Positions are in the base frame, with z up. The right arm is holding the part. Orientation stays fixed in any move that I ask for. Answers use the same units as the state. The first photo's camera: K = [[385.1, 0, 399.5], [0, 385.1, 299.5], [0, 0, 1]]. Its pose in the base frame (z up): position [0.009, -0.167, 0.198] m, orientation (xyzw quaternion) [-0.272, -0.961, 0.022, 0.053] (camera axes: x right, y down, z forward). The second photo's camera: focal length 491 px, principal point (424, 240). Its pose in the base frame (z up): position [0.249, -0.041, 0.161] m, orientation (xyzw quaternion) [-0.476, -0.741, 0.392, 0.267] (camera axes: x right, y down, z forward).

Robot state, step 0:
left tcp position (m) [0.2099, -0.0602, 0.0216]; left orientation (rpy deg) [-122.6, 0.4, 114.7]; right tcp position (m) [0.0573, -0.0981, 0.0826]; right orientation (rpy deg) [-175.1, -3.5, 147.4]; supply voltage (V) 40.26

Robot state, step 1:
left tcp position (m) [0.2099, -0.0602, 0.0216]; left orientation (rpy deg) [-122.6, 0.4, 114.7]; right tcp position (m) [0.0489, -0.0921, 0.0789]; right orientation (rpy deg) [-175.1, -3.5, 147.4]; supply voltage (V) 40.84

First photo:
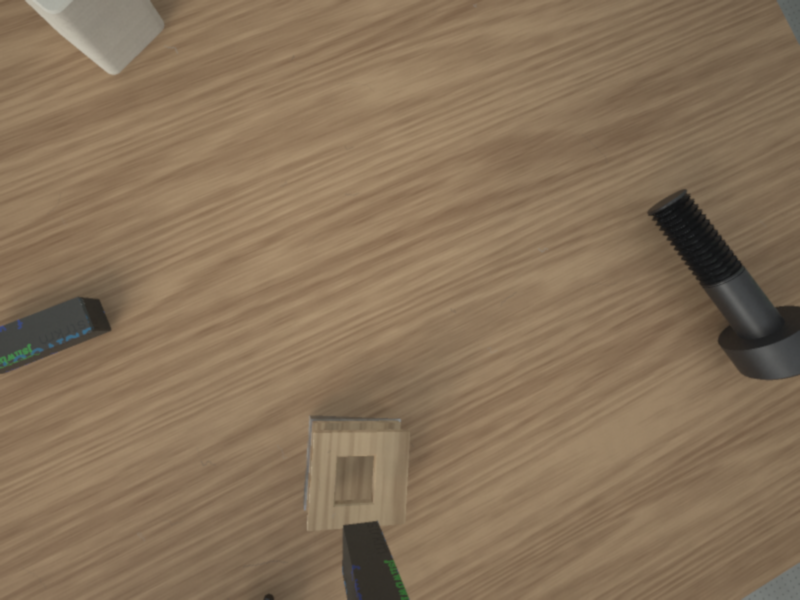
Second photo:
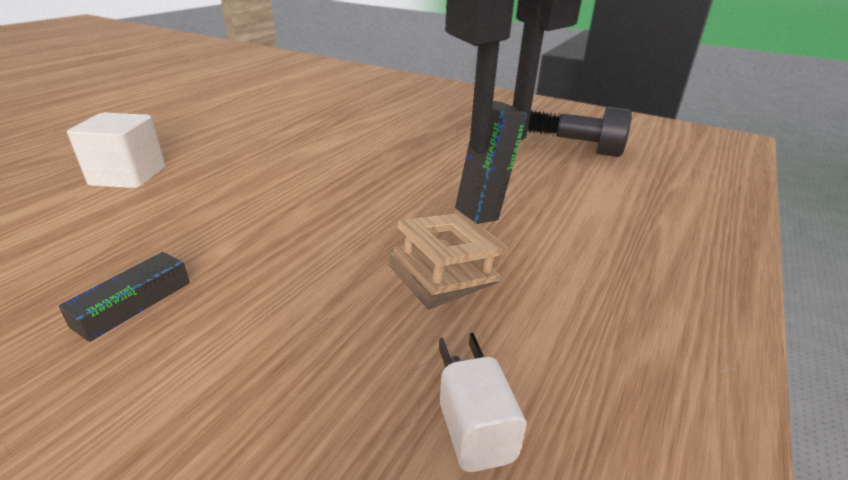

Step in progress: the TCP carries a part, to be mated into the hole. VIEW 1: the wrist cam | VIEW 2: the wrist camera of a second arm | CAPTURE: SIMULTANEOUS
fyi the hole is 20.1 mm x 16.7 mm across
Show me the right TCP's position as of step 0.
[0.0573, -0.0981, 0.0826]
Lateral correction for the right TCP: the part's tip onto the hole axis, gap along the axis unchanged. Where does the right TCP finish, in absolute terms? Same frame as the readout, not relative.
[0.0393, -0.1055, 0.0789]
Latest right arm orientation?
[-175.1, -3.5, 147.4]
